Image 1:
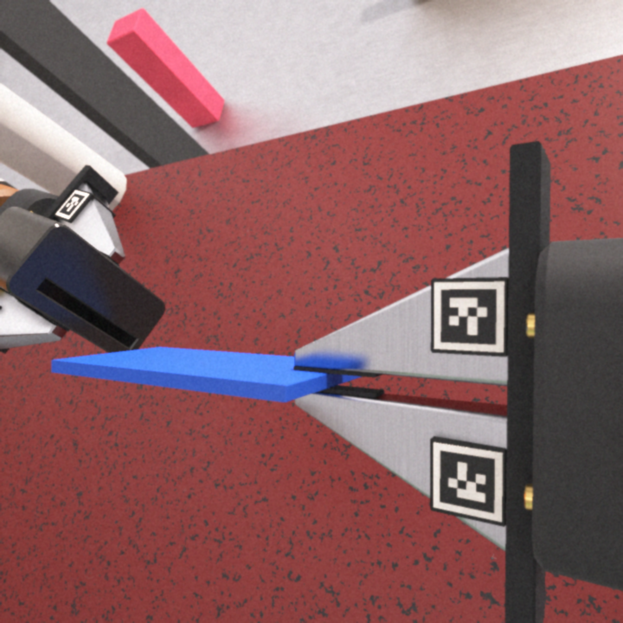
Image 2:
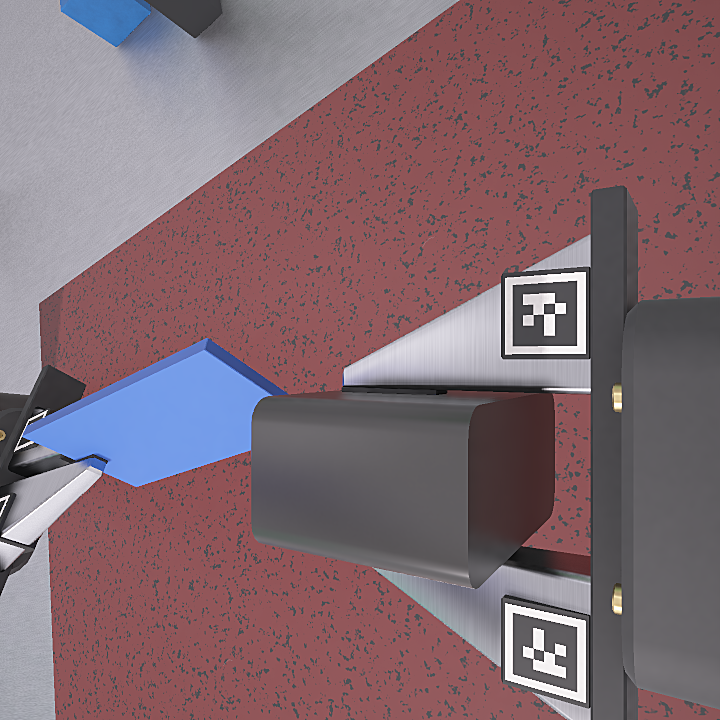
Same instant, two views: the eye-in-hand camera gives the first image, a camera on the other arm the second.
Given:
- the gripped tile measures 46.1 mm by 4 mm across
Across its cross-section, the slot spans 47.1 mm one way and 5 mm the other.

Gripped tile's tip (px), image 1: (111, 358)
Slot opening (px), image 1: (91, 316)
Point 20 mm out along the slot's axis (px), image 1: (115, 331)
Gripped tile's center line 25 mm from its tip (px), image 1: (159, 362)
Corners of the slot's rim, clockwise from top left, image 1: (46, 279), (137, 339), (130, 348), (37, 290)
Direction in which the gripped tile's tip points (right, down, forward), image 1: [-0.86, -0.02, 0.51]
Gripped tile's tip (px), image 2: (268, 386)
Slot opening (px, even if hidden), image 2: (339, 423)
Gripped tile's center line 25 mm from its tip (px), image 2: (209, 409)
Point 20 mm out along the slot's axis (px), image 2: (277, 419)
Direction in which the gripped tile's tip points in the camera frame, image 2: [0.80, -0.31, -0.51]
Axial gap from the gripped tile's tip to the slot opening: 25.0 mm
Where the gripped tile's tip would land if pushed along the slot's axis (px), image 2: (343, 388)
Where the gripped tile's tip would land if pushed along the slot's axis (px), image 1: (81, 337)
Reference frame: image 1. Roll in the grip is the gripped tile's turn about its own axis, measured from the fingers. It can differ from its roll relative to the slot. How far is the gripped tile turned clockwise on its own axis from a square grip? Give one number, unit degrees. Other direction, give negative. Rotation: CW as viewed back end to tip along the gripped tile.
0.0
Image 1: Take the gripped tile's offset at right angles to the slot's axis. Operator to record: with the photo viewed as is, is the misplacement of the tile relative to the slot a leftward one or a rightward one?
Leftward
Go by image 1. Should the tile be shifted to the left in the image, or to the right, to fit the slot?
It should be shifted to the right.
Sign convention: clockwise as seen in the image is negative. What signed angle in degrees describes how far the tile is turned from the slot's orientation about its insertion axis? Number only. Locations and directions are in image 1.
32.2
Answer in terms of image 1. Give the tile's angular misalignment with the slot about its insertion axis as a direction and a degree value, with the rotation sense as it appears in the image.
anticlockwise 32.2 deg
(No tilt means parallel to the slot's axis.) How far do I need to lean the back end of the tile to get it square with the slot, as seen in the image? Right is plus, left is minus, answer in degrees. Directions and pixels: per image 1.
-14.3°
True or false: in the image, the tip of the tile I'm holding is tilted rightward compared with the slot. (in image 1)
False
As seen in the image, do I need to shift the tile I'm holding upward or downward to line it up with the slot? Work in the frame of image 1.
upward
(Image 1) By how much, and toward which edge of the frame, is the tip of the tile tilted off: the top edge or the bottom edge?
10.6° toward the bottom edge
